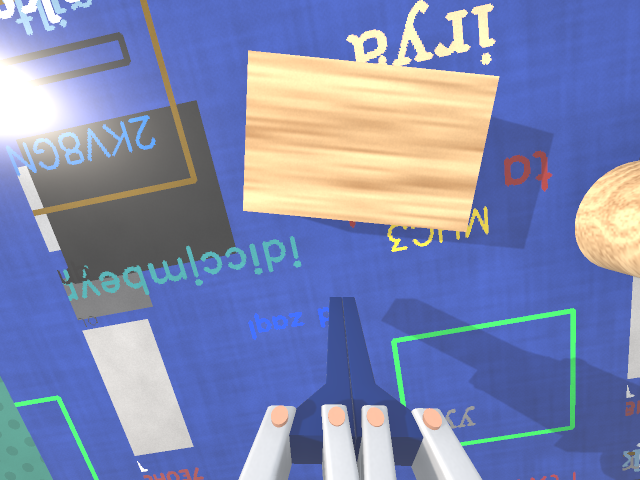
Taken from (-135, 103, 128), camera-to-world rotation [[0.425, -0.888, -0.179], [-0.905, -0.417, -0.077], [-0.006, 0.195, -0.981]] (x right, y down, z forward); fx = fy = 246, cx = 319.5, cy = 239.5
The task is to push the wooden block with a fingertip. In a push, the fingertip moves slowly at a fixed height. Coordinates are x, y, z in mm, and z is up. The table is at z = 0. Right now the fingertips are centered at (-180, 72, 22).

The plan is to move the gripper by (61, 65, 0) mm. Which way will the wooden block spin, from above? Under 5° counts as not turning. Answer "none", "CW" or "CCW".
CW

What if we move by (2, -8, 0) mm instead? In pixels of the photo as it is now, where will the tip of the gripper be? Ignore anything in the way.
(359, 314)

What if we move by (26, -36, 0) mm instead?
(437, 294)
